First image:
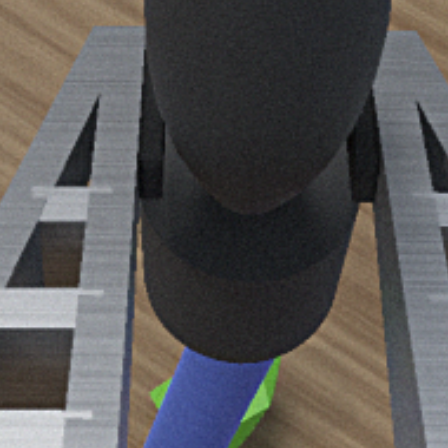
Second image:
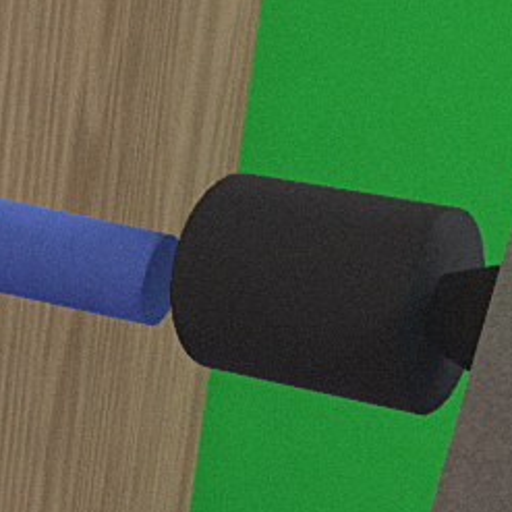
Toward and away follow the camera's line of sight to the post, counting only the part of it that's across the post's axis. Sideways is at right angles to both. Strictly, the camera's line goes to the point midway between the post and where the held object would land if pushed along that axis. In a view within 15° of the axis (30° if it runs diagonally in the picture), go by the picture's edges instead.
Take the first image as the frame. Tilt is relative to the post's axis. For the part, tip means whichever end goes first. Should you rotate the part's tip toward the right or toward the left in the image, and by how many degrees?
Toward the left, 6°

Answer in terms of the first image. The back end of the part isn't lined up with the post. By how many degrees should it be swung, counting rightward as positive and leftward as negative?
+6°

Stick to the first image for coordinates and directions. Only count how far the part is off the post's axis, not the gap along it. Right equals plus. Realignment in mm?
2 mm

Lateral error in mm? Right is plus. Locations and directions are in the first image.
-2 mm

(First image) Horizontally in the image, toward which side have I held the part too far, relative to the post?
The left.

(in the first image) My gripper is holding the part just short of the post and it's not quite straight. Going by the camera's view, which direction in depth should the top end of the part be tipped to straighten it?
Away from the camera

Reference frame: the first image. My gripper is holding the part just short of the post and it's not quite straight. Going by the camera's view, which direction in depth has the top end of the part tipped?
Toward the camera

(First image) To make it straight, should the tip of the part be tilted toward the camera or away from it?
The tip should be tilted 12° toward the camera.
